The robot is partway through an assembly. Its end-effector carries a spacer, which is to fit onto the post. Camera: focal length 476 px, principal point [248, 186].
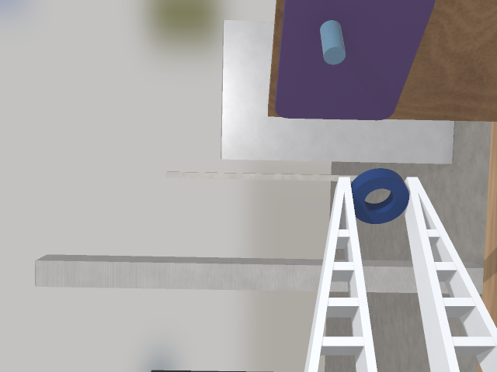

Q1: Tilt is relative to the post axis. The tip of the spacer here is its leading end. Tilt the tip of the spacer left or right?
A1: Right
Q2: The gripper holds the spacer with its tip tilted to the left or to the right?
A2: The tip is tilted to the left.
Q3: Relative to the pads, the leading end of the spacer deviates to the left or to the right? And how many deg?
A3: 0°
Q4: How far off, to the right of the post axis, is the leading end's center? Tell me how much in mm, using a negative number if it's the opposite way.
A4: +5
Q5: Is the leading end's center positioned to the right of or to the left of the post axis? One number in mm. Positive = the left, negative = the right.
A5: -5
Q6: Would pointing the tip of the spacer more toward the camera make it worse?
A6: No
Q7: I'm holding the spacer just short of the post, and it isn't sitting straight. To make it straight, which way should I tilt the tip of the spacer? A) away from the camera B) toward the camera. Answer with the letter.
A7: B
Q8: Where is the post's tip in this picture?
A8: [334, 55]
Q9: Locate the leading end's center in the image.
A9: [375, 191]
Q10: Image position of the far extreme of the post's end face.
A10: [336, 64]
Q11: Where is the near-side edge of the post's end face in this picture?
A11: [333, 47]
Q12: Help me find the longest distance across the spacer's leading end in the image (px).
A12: 58 px
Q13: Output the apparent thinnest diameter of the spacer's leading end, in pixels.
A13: 45 px
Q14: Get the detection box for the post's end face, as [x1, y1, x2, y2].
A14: [323, 46, 345, 64]
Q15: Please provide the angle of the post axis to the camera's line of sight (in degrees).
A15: 39°
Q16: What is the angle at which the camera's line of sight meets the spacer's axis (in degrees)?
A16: 37°
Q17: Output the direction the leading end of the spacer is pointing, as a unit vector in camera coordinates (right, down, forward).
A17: [0.00, -0.56, 0.83]
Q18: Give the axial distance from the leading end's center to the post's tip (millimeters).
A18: 55 mm
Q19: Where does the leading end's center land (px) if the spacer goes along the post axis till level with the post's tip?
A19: [350, 55]
